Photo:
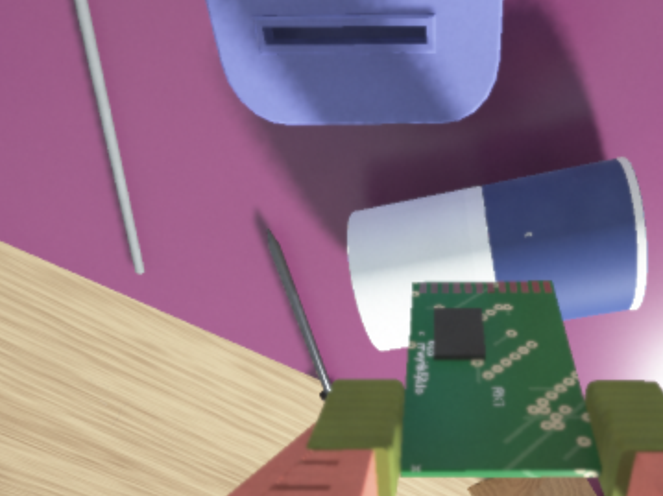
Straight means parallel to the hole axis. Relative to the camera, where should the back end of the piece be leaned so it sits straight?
Toward the camera
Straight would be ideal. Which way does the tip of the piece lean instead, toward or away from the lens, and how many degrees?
Toward the lens, 2°
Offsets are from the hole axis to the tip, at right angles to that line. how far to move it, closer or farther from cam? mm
closer, 31.4 mm
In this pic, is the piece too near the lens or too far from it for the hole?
Too far
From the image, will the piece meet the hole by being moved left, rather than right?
Yes
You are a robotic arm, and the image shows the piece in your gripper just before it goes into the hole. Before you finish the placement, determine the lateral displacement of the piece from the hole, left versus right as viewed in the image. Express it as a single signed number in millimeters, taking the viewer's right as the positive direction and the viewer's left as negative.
+27.8 mm
